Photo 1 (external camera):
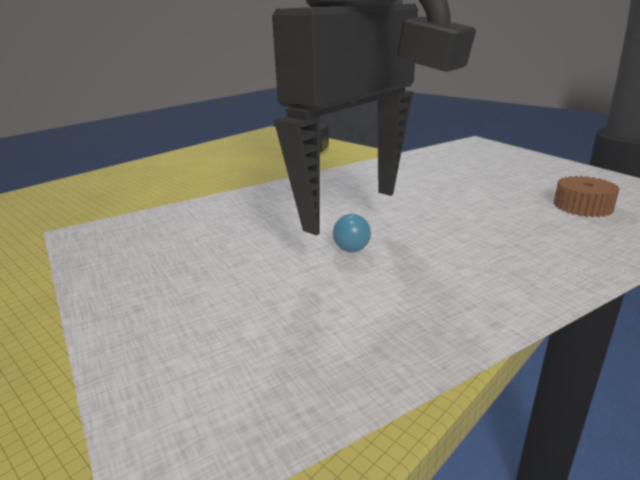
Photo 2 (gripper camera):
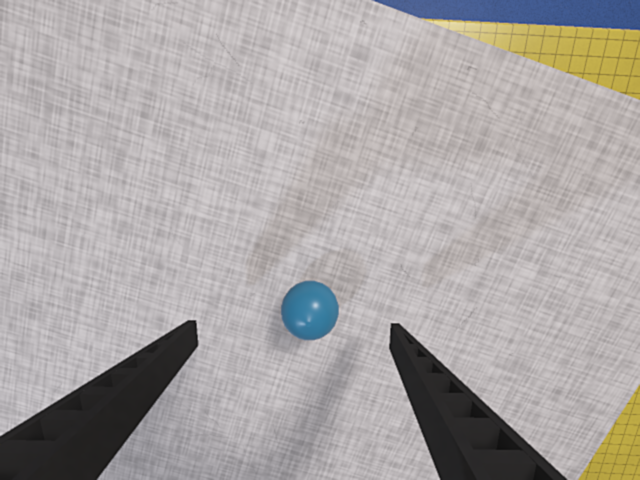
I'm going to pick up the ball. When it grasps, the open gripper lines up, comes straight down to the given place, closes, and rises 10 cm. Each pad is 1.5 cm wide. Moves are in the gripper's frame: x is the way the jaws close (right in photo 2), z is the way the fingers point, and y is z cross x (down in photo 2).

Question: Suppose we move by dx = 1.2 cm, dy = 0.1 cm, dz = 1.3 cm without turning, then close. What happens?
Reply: It's held firmly, and lifts cleanly.

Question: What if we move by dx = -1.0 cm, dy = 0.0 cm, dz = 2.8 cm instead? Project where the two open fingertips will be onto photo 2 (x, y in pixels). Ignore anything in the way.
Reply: (203, 308) and (362, 310)

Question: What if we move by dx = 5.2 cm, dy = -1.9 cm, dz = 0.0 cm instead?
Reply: (296, 300) and (495, 303)
